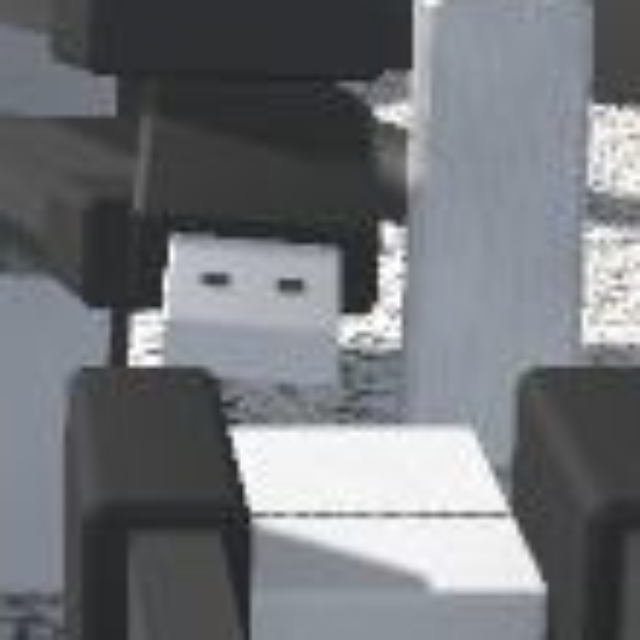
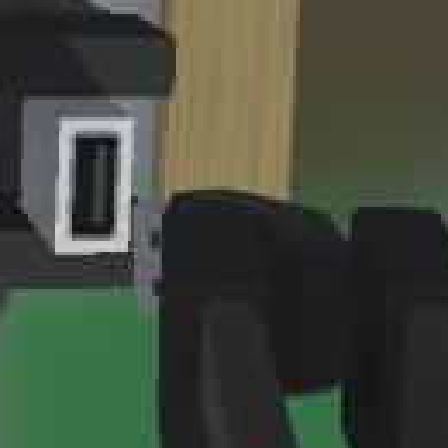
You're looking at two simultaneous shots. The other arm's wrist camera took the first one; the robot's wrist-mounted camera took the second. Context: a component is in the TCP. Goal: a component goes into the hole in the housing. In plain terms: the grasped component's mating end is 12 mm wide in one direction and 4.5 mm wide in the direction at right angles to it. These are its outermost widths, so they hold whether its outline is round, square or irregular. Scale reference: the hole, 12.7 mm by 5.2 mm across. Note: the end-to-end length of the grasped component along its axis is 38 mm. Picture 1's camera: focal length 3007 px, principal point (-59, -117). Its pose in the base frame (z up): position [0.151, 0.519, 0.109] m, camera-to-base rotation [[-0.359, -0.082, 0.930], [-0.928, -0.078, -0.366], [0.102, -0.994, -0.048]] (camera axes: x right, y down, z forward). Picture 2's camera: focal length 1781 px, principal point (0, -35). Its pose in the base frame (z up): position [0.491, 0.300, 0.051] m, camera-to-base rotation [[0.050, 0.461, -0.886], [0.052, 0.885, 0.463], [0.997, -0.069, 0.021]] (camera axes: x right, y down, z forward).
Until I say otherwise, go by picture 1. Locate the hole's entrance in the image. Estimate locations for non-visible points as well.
(332, 499)

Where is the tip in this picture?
(249, 354)

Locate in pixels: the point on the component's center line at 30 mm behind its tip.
(256, 149)

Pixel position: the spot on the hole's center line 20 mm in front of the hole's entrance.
(294, 382)

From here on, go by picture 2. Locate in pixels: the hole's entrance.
(94, 185)

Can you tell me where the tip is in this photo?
(150, 254)

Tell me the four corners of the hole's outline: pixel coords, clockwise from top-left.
(75, 135), (116, 135), (112, 236), (71, 236)

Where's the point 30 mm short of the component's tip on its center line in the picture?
(289, 301)

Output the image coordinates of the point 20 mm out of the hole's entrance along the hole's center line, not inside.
(134, 227)

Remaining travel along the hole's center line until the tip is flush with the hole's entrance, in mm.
19.8 mm

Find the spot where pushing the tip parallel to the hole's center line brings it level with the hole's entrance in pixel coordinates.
(109, 210)

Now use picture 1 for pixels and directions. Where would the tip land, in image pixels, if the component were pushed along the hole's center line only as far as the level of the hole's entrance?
(281, 467)

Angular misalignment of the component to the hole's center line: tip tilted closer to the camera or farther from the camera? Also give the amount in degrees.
Farther, 9°

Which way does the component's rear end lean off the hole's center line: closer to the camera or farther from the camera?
Closer

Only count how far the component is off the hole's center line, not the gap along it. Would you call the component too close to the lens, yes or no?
Yes

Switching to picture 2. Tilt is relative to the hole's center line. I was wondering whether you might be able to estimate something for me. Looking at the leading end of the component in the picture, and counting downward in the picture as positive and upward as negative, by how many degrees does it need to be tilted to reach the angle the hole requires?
-6°
